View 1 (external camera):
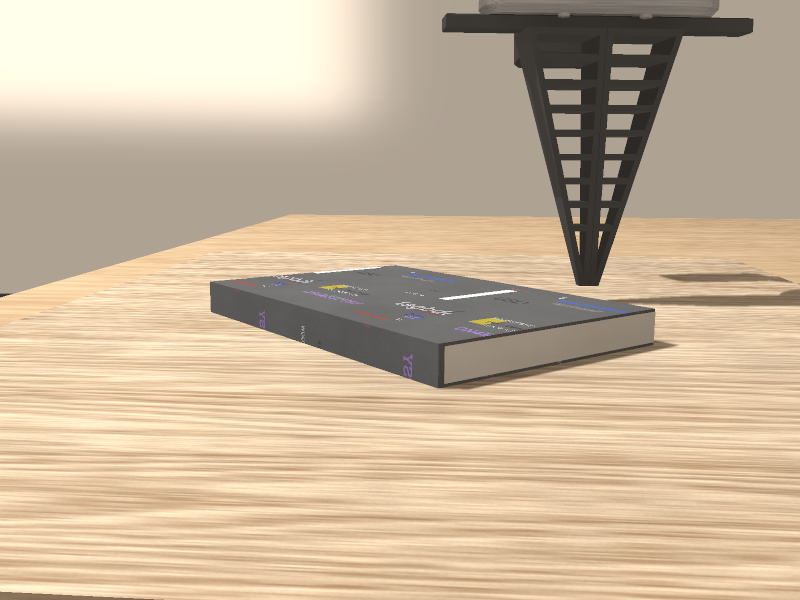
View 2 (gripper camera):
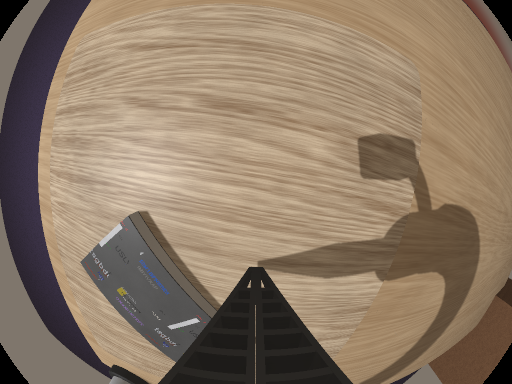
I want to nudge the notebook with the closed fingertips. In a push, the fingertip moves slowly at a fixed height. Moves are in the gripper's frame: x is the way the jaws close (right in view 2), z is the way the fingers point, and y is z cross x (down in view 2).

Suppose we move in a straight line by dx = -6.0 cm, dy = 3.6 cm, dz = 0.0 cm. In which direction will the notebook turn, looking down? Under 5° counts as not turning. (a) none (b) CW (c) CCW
a

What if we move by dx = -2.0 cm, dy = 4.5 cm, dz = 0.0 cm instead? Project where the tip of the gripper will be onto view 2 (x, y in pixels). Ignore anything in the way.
(229, 317)

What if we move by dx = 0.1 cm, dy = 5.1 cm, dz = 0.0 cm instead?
(256, 322)
